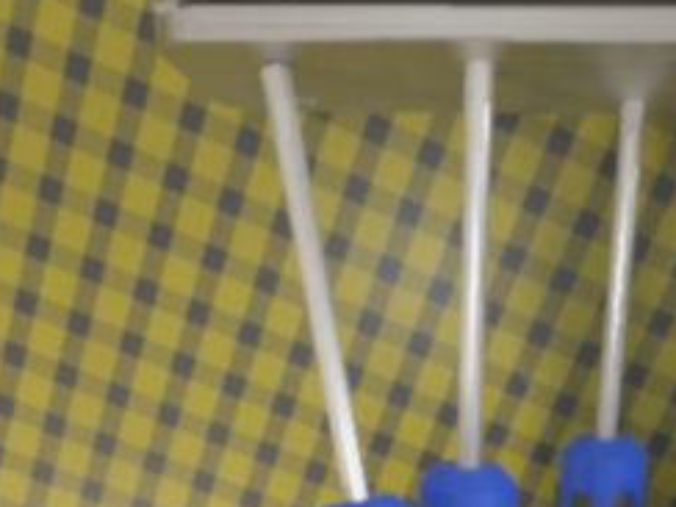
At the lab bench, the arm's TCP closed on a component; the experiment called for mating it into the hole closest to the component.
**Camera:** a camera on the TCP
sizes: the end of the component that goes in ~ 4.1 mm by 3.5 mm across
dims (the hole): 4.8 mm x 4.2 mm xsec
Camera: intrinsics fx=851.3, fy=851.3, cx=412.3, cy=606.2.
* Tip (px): x=274, y=68
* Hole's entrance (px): x=279, y=63
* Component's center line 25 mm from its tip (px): x=308, y=243
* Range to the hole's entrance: 15.1 cm
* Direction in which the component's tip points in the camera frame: [-0.18, -0.97, -0.15]
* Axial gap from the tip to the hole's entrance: 0.06 cm
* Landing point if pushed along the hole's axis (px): x=274, y=63
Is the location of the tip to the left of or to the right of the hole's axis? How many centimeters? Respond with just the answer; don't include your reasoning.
0.08 cm left
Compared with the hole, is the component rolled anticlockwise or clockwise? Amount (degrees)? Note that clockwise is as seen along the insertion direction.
Can't tell exactly from this view: somewhere between 20° clockwise and 27° anticlockwise. A closer look or another angle would help.
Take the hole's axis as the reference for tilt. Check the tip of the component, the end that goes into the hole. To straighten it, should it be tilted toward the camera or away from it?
Toward the camera
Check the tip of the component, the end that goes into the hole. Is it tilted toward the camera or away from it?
Away from it
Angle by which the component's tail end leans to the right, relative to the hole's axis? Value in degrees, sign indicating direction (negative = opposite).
9
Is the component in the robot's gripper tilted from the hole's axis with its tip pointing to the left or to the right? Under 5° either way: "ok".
Left
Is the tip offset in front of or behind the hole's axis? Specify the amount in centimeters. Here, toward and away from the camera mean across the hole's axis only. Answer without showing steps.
0.02 cm behind
